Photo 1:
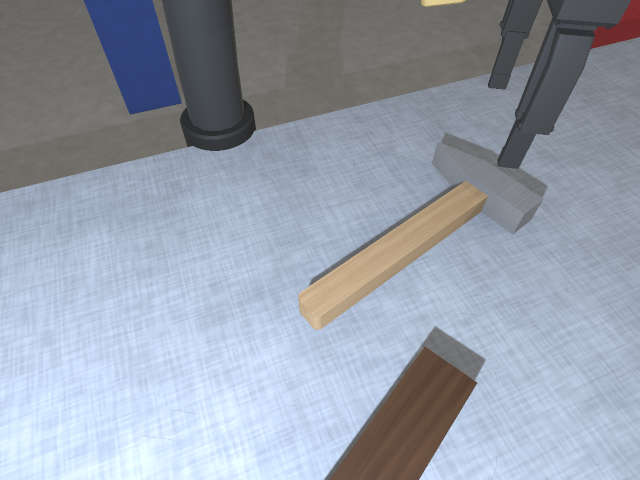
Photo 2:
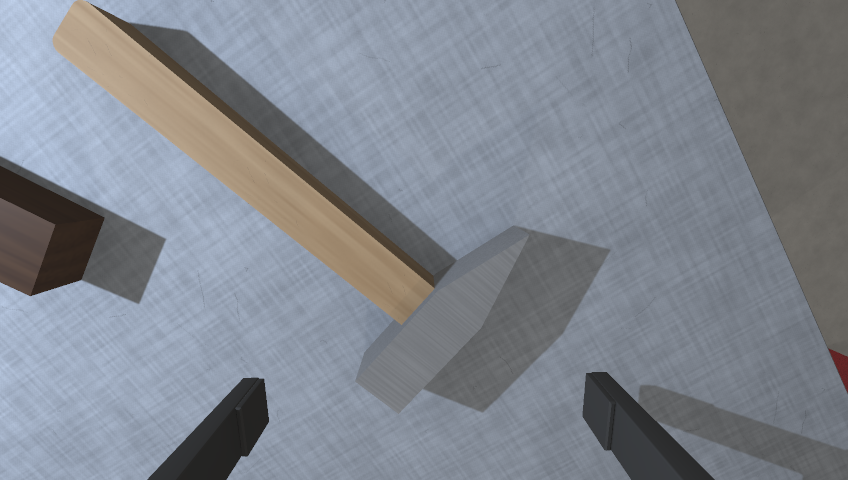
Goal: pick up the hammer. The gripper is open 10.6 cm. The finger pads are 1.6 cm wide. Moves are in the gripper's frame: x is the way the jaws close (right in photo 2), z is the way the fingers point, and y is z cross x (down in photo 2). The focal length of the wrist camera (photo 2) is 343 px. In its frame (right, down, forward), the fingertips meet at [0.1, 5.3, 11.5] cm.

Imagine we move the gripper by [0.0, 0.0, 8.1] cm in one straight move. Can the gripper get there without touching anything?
Yes.
